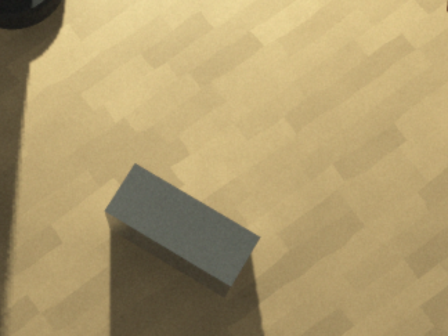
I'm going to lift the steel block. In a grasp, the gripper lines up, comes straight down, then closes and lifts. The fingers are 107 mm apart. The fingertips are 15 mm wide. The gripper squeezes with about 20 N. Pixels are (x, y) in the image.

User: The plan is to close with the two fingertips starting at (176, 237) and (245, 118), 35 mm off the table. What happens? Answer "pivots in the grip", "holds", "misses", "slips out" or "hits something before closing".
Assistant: hits something before closing
